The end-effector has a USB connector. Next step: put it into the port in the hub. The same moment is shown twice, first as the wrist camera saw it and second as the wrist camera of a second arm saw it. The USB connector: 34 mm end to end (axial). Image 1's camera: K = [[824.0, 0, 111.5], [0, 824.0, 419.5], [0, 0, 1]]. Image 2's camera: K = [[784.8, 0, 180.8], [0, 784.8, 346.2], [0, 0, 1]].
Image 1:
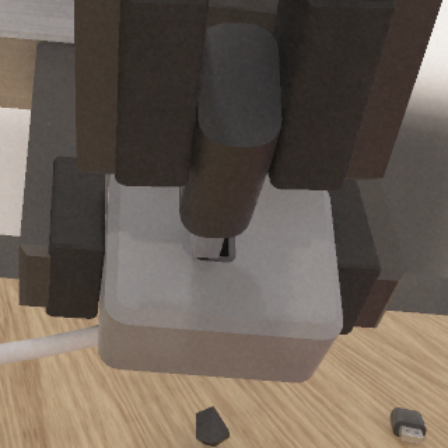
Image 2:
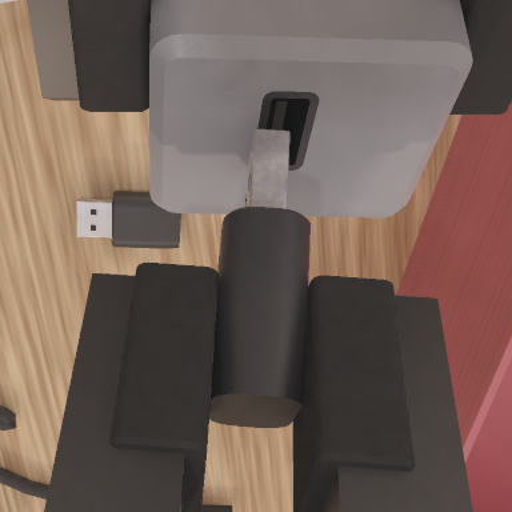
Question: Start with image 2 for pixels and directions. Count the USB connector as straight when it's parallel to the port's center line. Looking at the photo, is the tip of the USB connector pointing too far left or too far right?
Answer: It's pointing too far right.
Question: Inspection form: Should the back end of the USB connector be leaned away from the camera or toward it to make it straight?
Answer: The back end should be leaned 10° toward the camera.
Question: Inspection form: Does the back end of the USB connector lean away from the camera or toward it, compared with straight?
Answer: The back end leans 10° away from the camera.
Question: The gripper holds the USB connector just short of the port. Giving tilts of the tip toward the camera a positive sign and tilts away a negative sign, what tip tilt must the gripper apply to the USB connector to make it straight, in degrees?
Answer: -10°
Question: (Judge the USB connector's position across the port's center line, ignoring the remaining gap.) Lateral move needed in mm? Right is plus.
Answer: 2.3 mm
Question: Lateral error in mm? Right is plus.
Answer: -2.3 mm
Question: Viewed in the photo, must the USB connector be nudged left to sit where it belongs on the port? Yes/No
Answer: No
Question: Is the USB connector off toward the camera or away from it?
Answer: away
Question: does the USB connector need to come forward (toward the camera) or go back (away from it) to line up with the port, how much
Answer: forward, 1.3 mm
